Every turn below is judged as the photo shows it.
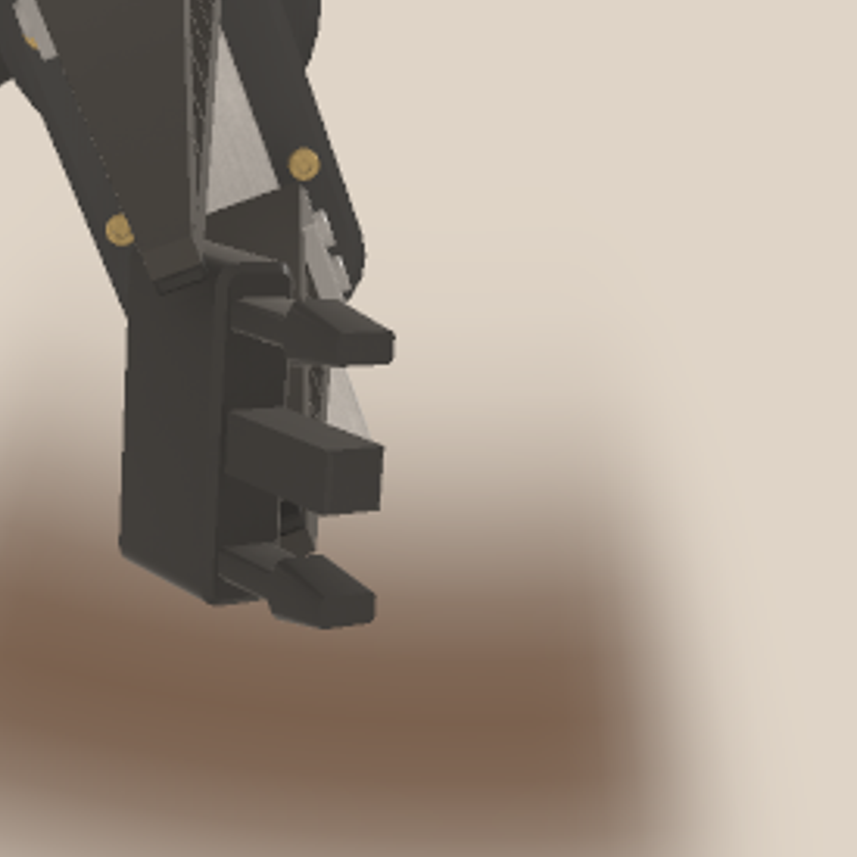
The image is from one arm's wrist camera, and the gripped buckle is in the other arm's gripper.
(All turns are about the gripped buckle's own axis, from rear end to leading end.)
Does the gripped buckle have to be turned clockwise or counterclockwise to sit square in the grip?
Counterclockwise
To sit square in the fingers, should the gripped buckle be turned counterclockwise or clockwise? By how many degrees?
26.8° counterclockwise
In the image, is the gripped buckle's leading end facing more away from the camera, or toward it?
Toward
